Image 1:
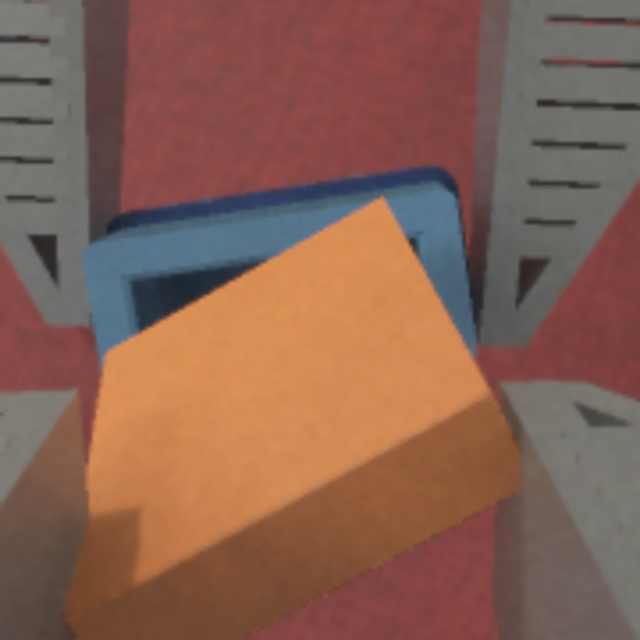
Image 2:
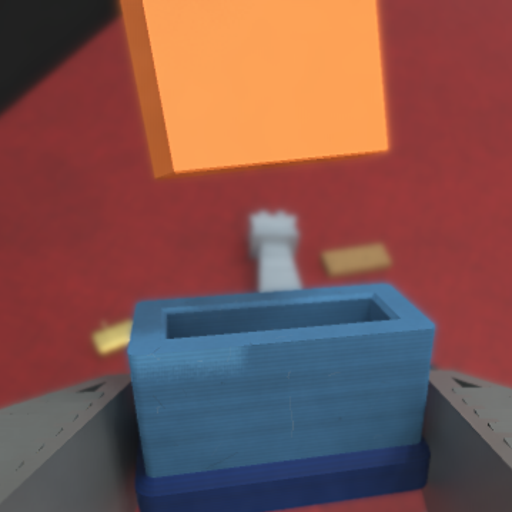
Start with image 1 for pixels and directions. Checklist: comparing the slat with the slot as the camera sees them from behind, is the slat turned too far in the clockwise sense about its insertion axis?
No
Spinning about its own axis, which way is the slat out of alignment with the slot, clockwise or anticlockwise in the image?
It's out anticlockwise.
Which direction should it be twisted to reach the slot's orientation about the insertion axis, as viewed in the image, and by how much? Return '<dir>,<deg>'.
clockwise,21
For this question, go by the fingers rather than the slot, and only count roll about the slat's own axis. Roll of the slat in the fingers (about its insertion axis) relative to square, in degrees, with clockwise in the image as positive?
-28°
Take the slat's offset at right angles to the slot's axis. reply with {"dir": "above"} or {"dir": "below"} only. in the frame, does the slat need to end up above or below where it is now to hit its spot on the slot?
{"dir": "below"}
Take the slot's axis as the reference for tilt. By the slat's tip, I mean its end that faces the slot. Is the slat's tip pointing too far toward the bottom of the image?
No
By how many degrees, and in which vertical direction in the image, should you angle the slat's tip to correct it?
11° down
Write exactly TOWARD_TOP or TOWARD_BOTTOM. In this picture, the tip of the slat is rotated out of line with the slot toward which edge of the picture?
TOWARD_TOP
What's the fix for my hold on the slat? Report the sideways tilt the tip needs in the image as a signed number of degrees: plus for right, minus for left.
7°
